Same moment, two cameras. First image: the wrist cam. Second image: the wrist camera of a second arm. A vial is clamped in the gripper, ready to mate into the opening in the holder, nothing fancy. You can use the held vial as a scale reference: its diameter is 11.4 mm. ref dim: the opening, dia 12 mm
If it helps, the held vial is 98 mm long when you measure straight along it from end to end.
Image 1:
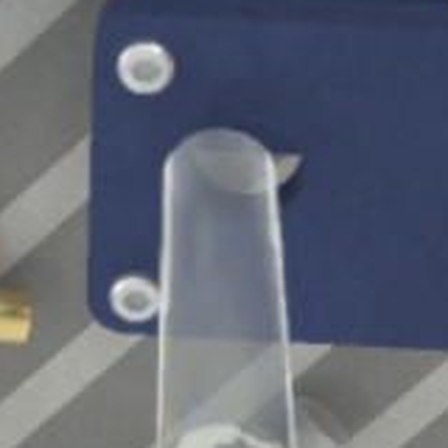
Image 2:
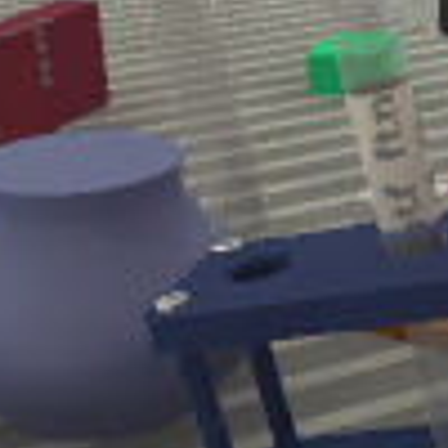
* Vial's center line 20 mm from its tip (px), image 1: (222, 282)
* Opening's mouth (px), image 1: (247, 175)
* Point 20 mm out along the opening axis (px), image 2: (229, 165)
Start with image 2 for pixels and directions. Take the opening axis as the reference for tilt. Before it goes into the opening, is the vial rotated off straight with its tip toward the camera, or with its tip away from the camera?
It's rotated with its tip away from the camera.
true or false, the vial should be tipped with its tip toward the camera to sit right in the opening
true
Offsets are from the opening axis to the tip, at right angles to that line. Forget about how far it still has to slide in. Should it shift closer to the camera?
Yes
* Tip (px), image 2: (242, 229)
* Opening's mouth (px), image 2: (260, 267)
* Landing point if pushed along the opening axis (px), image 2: (252, 262)
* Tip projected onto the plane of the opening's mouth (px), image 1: (220, 142)
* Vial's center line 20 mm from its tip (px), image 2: (214, 127)
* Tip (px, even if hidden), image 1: (219, 173)
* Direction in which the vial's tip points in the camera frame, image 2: [0.20, 0.90, 0.39]
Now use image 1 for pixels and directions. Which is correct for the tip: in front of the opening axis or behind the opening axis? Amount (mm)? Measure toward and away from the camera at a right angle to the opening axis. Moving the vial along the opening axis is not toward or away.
3.9 mm in front
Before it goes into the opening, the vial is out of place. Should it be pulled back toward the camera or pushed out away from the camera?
Pushed out
